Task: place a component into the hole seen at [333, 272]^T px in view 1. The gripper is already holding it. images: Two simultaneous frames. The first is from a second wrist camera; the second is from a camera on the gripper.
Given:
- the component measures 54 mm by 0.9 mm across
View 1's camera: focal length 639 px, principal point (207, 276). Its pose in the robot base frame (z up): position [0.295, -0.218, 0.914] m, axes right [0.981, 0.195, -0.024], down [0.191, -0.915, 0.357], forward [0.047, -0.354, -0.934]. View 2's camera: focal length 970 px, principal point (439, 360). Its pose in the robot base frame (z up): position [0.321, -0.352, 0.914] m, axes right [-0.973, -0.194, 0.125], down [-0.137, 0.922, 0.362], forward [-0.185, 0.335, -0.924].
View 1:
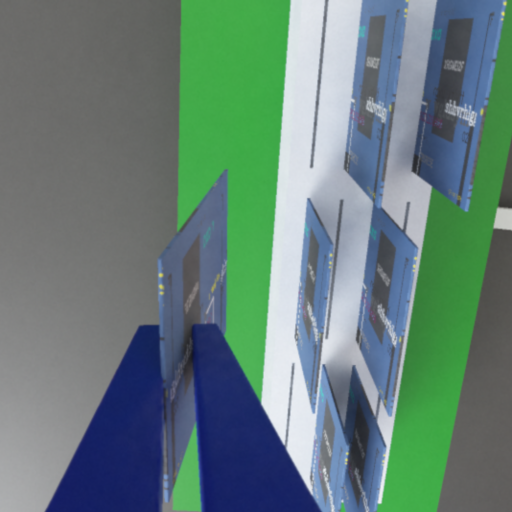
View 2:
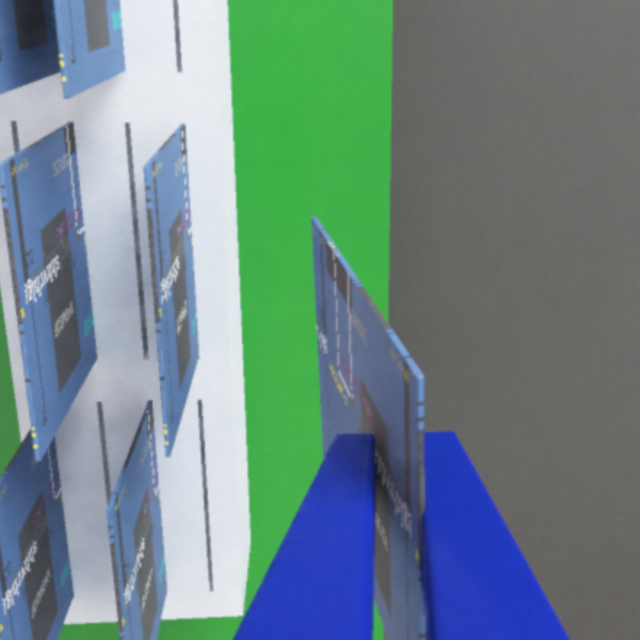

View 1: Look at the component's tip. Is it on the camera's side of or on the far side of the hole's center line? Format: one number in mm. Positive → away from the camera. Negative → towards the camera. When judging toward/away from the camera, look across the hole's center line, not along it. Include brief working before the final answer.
View 1: tip at (225, 253), hole at (333, 272)
View 2: tip at (319, 342), hole at (137, 246)
Let g be the gap along the axis, d the offset away from view 1's camera, and s the offset to the right in view 1
s ≈ -33.7 mm
In view 1 it looks -19.5 mm out along the axis: 0.38 g + 0.91 d + 0.17 s = -19.5
In view 2 it looks -2.9 mm out along the axis: 0.3 g - 0.59 d + 0.75 s = -2.9
Solving: g = 24.6 mm, d = -25.4 mm
Final answer: -25.4
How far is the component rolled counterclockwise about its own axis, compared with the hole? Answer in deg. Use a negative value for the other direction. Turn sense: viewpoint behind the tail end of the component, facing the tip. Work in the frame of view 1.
2
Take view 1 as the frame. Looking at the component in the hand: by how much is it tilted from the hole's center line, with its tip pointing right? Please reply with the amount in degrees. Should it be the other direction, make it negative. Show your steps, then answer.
Tip at (225, 253)
50 mm back along its center line: (197, 316)
If it were straight, that would be at (226, 318)
The difference has a component of 27.4 px left
At about 4.02 px/mm, that's 27.4 / 4.02 = 6.8 mm
Its tail end leans asin(6.8 / 50) = 8° that way, so its tip points right
Final answer: 8
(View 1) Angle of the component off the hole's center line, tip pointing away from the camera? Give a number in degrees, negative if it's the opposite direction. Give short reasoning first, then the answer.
Tip at (225, 253)
50 mm back along its center line: (197, 316)
If it were straight, that would be at (226, 318)
The difference has a component of 8.8 px towards the camera
At about 3.73 px/mm, that's 8.8 / 3.73 = 2.4 mm
Its tail end leans asin(2.4 / 50) = 3° that way, so its tip points away from the camera
Final answer: 3
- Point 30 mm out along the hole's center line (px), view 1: (348, 305)
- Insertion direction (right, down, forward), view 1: [0.02, -0.36, 0.93]
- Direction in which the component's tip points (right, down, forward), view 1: [0.17, -0.34, 0.92]
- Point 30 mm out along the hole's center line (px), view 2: (112, 285)
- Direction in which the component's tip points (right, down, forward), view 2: [-0.27, -0.36, 0.89]
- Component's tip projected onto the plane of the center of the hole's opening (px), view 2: (318, 305)
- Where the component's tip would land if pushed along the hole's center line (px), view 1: (225, 230)
